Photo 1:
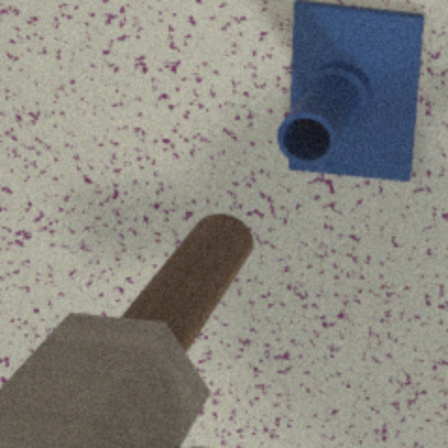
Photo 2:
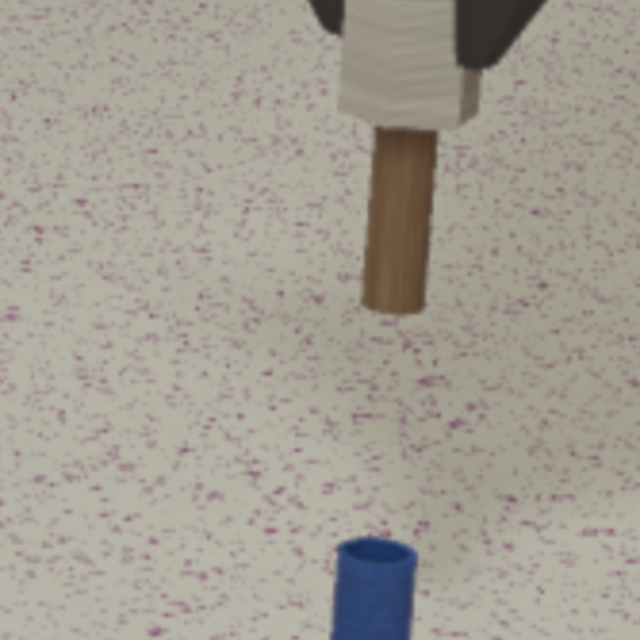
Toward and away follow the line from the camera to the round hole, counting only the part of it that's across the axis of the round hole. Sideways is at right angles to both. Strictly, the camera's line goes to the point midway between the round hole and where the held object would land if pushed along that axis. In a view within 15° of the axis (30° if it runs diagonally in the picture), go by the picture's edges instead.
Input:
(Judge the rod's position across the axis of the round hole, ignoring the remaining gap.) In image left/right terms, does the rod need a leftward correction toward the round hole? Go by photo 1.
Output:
No
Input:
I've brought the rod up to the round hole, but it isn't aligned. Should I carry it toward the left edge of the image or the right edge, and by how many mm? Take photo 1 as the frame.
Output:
The right edge, 2.0 mm
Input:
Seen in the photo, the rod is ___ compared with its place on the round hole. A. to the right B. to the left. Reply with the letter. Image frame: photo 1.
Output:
B
